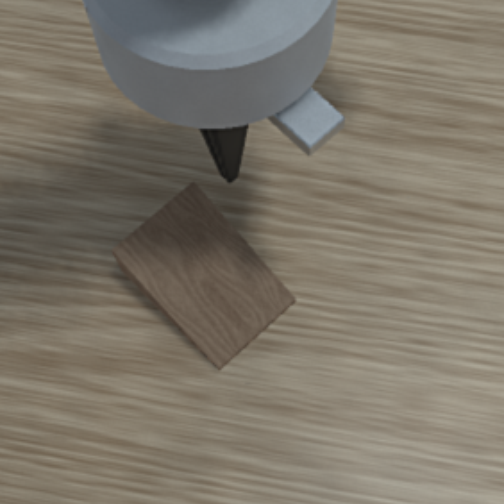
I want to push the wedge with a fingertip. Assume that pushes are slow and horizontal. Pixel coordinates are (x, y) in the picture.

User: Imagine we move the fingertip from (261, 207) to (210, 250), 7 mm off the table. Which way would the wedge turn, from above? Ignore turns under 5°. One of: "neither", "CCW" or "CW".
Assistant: neither
